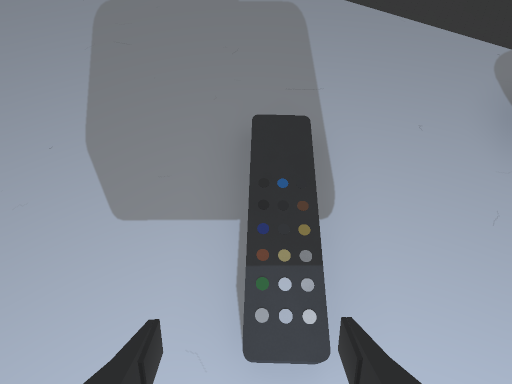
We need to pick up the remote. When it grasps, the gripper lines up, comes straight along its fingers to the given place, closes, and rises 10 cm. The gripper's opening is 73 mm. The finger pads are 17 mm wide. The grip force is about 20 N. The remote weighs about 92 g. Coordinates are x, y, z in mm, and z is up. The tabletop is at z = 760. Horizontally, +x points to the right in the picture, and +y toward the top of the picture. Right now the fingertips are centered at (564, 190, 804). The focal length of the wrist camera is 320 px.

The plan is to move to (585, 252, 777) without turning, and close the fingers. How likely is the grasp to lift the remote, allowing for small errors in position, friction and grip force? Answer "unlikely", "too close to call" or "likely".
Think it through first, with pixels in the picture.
Open fingertips: (226, 226) and (350, 226)
Their height above the table: 17 mm
Way in: clear.
The fingers overlap it by 10 mm from their tips.
Width at the pads: 42 mm
Once gripped, the pads press on it head-on.
Weight: about 92 g
Center of mass: (282, 217)
The pads can hold that.
Answer: likely

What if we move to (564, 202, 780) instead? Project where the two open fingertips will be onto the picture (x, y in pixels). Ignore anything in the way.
(177, 316) and (324, 315)

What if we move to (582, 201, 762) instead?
(216, 324) and (350, 323)

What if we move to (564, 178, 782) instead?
(169, 372) and (331, 370)
